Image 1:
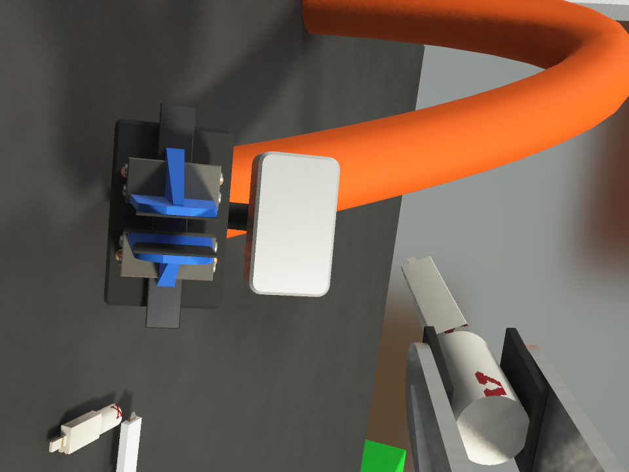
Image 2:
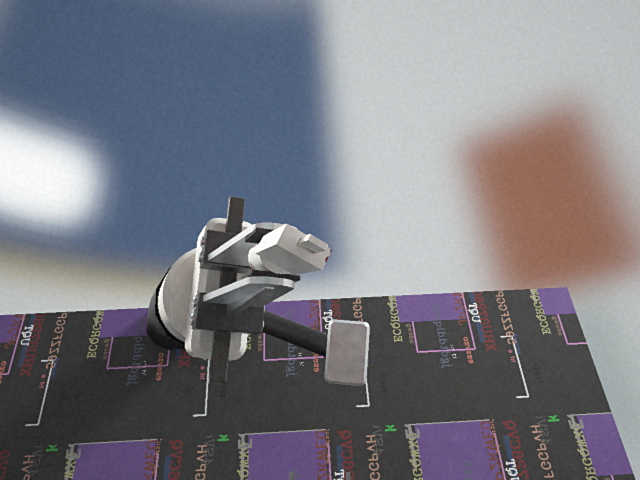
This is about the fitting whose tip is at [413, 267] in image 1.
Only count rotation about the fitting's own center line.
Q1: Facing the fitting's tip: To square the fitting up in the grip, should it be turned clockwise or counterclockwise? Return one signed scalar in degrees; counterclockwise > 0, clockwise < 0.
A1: 21

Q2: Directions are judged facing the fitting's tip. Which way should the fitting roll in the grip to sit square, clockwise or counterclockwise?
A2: Counterclockwise

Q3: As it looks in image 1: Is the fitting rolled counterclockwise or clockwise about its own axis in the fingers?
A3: Counterclockwise
